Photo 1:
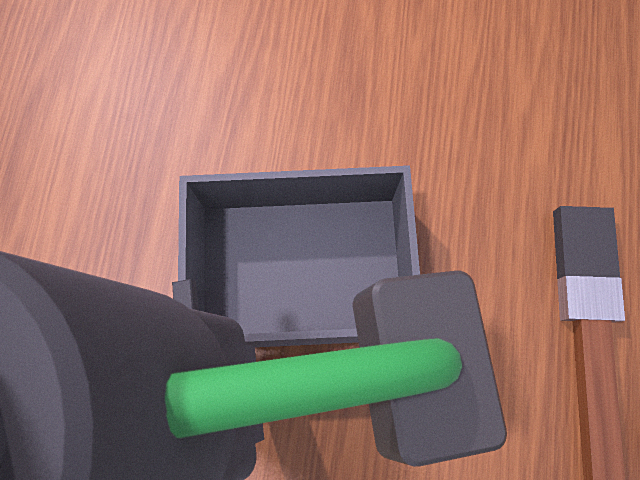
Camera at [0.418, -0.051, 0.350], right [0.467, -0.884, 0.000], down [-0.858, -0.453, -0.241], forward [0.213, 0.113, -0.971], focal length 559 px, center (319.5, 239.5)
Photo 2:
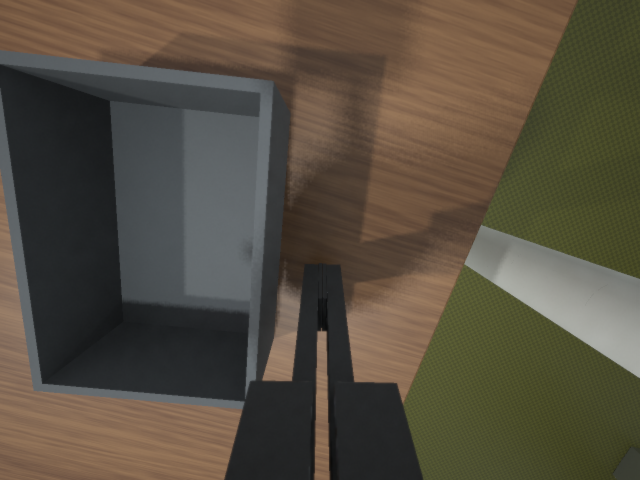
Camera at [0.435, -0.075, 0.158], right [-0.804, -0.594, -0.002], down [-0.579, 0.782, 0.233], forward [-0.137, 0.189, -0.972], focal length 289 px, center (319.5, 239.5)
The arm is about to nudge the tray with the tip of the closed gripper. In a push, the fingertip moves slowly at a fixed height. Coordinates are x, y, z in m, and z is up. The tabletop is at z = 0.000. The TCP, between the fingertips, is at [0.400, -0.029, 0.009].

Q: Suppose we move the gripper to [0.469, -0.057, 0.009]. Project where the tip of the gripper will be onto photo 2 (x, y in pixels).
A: [244, 158]

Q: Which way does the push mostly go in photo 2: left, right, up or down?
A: up

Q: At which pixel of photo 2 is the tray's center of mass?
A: [180, 236]

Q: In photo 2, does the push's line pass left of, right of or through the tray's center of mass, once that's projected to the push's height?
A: Right of it

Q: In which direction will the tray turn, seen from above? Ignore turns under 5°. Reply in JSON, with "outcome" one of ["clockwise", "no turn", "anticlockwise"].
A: {"outcome": "anticlockwise"}

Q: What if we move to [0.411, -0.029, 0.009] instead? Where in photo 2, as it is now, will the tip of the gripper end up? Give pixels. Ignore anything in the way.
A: [306, 267]
